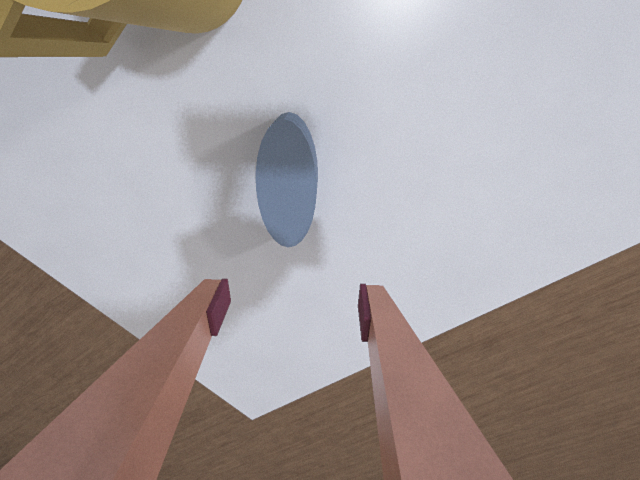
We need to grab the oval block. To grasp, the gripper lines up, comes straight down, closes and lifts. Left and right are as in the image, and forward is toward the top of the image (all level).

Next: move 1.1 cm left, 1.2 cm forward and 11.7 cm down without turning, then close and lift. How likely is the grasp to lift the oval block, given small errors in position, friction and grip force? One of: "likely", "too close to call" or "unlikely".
too close to call

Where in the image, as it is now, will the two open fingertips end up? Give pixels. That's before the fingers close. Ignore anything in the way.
(258, 162) and (329, 164)

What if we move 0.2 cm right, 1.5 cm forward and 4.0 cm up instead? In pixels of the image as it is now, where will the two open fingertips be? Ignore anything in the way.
(183, 349) and (387, 357)

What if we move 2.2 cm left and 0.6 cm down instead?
(176, 278) and (298, 282)

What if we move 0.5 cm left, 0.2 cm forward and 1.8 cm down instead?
(229, 256) and (343, 260)

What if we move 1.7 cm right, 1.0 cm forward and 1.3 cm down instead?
(279, 247) and (402, 251)

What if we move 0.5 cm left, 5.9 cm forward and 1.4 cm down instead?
(198, 108) and (348, 112)

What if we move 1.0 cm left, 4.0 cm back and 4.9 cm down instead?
(245, 290) and (329, 293)

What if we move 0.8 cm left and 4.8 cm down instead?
(239, 227) and (334, 230)
